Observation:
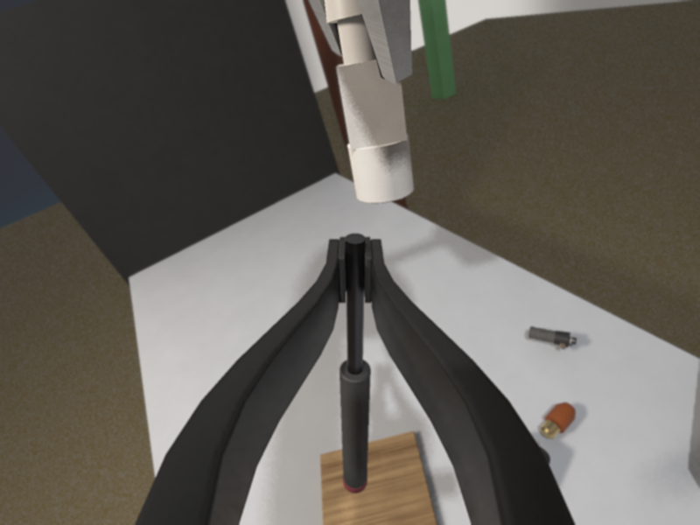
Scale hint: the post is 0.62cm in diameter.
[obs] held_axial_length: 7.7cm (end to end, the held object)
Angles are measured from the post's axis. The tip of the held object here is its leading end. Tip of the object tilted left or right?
Right
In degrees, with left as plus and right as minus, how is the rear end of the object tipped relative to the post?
+10°
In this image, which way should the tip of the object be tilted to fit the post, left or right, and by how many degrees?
Left, 10 degrees
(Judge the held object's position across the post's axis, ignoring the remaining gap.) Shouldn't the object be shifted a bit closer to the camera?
Yes
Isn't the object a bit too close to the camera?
No
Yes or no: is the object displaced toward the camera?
No
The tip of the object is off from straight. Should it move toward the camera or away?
away
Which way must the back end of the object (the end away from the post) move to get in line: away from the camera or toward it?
Toward it
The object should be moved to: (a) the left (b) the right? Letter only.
a
